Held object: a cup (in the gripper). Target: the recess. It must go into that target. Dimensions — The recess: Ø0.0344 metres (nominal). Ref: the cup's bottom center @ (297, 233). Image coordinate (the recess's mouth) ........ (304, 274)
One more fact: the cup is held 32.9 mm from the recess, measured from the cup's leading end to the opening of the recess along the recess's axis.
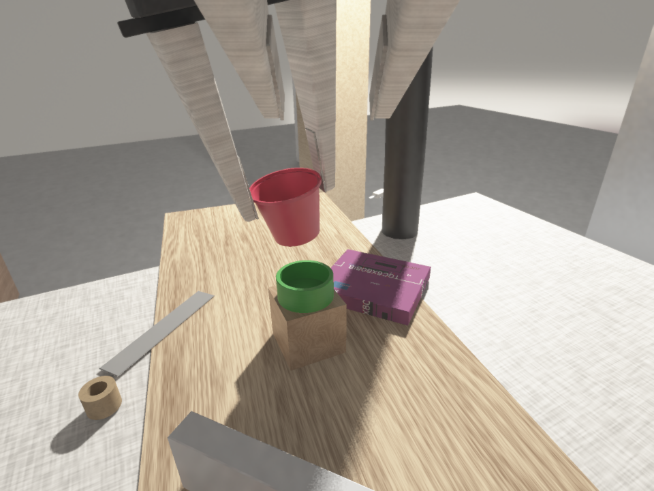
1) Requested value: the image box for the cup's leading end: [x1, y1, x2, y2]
[274, 220, 319, 246]
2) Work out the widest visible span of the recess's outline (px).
49 px
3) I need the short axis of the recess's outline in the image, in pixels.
26 px
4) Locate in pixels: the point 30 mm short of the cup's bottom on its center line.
(286, 192)
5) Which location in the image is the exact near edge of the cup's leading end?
(298, 245)
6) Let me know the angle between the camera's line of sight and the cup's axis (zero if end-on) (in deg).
58°
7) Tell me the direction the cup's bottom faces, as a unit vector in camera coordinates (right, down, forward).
[0.17, 0.81, 0.56]
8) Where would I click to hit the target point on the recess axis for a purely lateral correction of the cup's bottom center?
(302, 231)
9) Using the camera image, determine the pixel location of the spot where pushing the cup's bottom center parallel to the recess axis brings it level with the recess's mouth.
(299, 275)
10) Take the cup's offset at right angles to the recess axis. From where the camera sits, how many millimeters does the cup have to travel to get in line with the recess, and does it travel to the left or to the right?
3.4 mm, to the right
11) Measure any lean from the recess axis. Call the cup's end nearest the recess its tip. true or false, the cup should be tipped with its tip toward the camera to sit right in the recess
true
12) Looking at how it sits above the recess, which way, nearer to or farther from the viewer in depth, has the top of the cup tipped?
Toward the viewer
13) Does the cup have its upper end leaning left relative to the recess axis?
Yes
